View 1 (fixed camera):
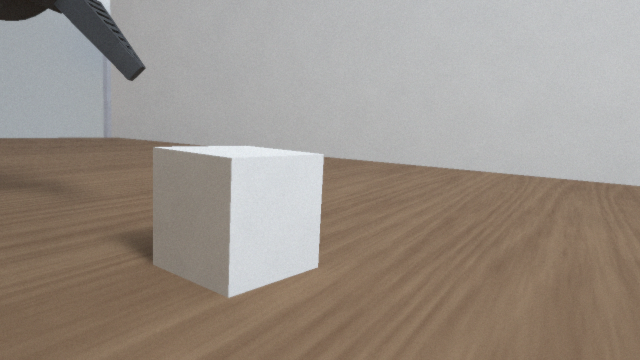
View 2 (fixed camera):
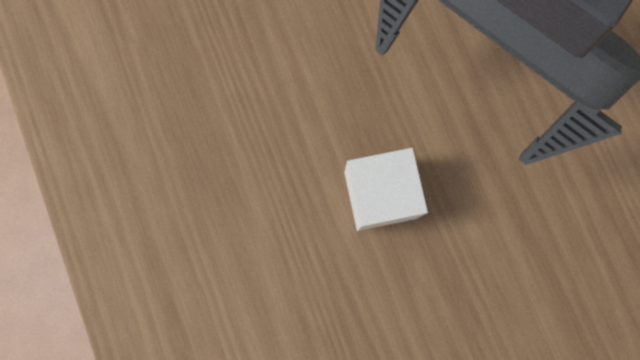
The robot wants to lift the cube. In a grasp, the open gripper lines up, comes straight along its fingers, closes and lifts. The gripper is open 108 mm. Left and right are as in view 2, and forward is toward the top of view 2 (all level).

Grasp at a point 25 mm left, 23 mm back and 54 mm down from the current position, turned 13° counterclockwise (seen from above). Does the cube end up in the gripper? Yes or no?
No
